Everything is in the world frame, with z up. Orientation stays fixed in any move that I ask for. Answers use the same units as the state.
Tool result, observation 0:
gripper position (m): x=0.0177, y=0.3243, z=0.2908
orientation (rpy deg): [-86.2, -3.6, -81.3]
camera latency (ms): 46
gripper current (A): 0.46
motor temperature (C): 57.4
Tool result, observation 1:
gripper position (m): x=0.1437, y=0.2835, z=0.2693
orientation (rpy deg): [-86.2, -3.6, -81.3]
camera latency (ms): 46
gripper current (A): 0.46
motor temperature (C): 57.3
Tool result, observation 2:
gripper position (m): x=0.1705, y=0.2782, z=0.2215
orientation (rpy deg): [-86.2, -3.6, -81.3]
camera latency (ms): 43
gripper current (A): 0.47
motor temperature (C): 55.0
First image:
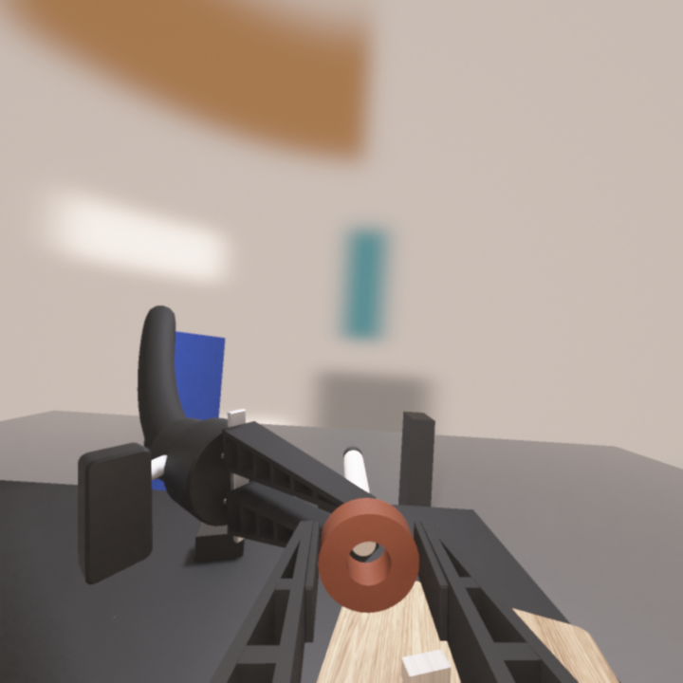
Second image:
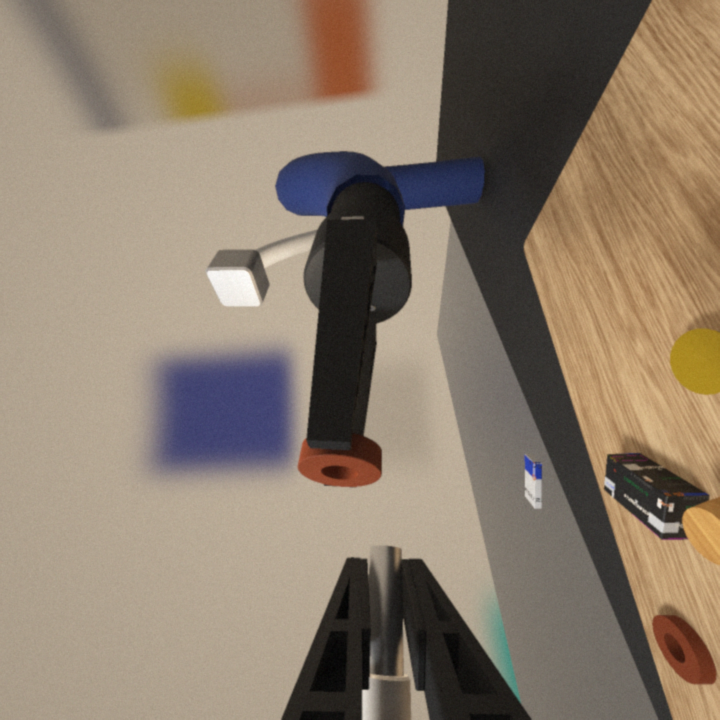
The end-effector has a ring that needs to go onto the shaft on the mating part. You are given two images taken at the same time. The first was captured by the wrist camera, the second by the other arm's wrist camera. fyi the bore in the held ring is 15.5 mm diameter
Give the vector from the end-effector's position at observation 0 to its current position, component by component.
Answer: x=0.1528, y=-0.0461, z=-0.0693

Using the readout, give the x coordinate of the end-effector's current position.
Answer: 0.1705 m

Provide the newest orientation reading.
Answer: [-86.2, -3.6, -81.3]

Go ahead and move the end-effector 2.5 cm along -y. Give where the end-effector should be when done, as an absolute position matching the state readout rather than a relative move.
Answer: x=0.1705, y=0.2532, z=0.2215
